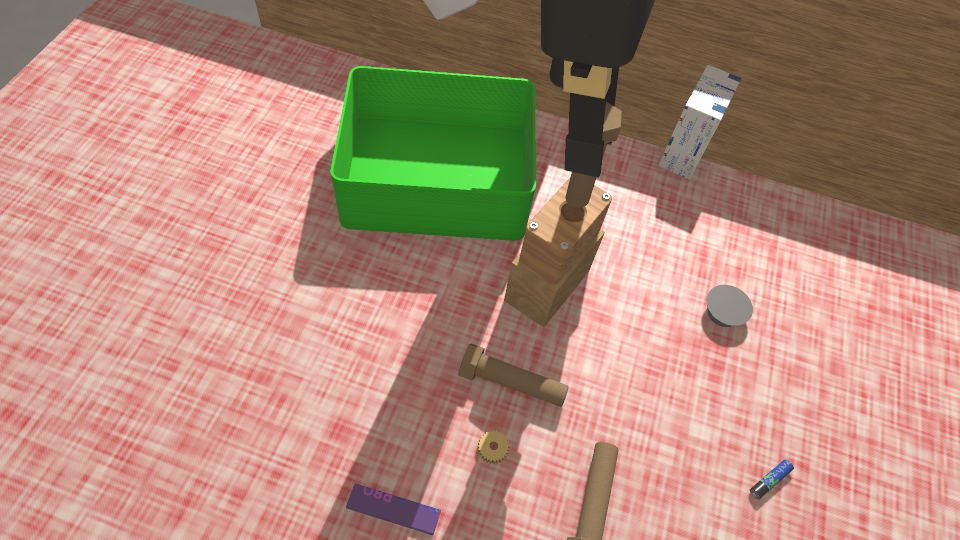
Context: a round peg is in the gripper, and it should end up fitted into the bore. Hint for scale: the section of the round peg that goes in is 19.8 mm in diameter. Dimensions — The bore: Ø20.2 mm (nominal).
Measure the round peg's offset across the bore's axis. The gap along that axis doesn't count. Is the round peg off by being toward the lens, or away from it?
Away from the lens, 5.8 mm.
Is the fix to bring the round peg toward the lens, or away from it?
Toward the lens, 5.8 mm.
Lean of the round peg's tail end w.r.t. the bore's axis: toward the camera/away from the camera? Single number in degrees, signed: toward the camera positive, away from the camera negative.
0
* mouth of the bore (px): (573, 210)
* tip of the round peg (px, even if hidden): (577, 198)
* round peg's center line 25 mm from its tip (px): (582, 179)
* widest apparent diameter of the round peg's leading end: 21 px
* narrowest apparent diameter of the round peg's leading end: 16 px
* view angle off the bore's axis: 38°
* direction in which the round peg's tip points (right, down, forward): [-0.05, 0.52, 0.85]
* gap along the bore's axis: 9.0 mm
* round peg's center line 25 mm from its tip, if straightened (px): (583, 179)
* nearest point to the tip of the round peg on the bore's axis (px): (575, 204)
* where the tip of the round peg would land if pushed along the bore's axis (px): (575, 205)
